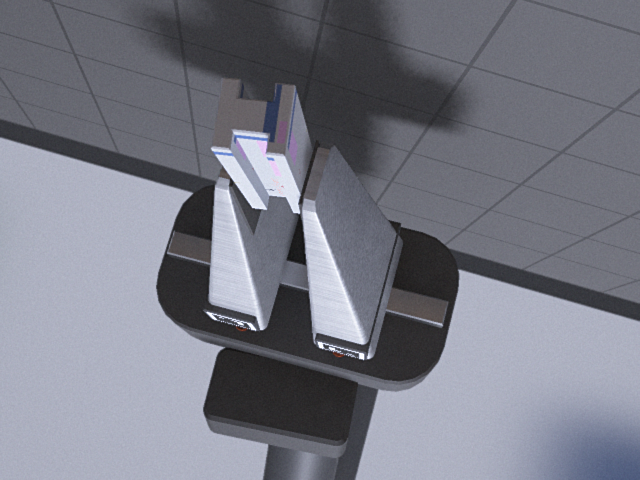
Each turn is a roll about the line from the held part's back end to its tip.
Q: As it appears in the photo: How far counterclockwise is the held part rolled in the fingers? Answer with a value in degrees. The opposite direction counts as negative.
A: 8

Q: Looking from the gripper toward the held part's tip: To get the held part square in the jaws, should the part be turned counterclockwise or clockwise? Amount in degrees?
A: 8° counterclockwise
